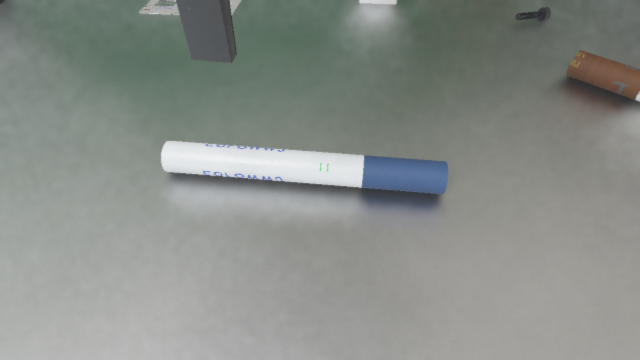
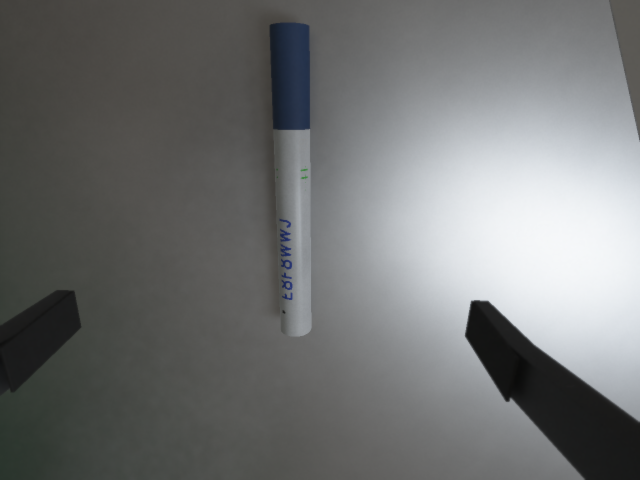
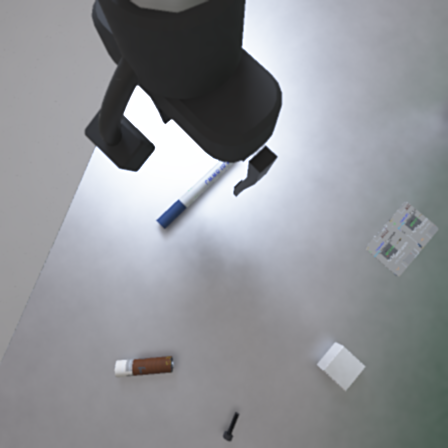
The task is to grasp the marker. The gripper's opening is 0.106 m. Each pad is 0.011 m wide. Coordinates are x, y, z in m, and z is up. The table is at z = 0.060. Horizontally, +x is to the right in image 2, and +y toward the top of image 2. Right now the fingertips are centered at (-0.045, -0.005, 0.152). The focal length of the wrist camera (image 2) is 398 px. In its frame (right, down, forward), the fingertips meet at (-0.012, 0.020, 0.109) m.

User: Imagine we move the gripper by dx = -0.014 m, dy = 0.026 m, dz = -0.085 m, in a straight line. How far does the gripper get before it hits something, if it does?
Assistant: All the way

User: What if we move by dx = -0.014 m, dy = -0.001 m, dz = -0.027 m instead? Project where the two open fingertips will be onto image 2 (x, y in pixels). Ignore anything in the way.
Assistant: (83, 273) and (398, 281)

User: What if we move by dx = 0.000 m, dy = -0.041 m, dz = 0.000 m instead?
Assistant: (105, 428) and (451, 435)
